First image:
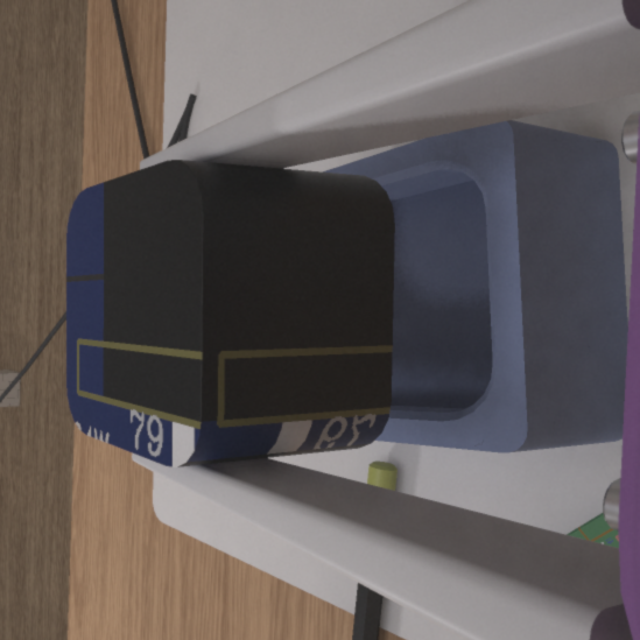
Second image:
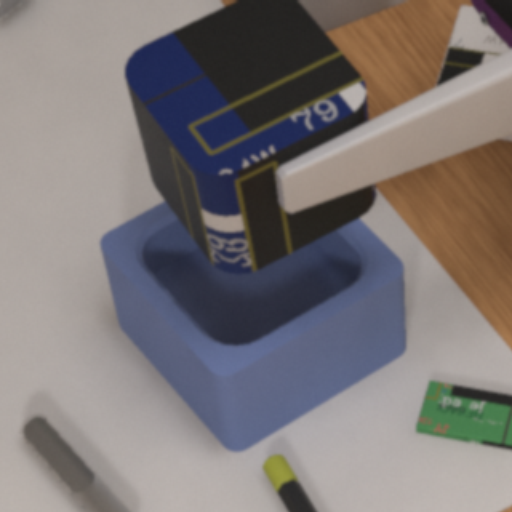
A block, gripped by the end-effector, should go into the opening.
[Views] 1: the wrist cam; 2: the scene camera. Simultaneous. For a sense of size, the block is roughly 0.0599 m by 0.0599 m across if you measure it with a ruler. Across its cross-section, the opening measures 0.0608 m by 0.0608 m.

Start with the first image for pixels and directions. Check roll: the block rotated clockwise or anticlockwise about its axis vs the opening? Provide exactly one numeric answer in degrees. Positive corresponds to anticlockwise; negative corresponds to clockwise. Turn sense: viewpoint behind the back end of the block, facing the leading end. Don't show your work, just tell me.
-5
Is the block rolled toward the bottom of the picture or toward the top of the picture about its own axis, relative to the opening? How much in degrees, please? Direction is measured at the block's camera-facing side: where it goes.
down, 5°
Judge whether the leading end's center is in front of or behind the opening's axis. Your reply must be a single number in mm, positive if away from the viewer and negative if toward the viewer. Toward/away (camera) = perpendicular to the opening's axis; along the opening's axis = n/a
-5.8
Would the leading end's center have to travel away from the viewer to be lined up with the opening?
yes
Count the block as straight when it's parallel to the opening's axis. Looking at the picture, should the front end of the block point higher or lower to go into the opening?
lower
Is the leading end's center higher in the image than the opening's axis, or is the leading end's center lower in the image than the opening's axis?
lower
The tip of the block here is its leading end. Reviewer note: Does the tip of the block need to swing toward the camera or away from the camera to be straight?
The tip needs to swing 3° away from the camera.
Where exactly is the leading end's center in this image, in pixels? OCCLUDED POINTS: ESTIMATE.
(291, 311)
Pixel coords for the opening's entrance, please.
(373, 297)
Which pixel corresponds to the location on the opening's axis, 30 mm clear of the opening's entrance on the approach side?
(290, 294)
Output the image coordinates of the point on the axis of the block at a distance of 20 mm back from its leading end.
(223, 312)
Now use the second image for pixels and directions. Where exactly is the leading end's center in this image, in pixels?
(263, 183)
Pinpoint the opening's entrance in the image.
(251, 254)
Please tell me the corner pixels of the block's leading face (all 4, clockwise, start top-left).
(138, 164), (296, 86), (390, 202), (227, 286)
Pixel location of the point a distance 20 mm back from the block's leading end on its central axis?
(255, 140)
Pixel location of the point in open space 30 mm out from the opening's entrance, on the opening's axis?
(242, 192)
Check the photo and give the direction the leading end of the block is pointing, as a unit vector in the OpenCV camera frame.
[0.04, 0.48, 0.88]
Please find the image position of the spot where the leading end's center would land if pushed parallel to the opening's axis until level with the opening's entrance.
(272, 256)
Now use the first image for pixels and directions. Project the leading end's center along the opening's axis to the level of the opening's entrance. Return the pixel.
(391, 314)
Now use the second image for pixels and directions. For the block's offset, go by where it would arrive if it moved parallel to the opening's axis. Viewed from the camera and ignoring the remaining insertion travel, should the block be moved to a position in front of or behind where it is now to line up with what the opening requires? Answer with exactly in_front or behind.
behind
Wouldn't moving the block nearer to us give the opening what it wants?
No
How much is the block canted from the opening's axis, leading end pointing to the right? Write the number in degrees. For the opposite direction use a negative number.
2
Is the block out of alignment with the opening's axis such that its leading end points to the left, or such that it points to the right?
right
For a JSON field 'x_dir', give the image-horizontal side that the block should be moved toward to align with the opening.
left
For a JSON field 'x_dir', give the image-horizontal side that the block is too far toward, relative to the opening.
right
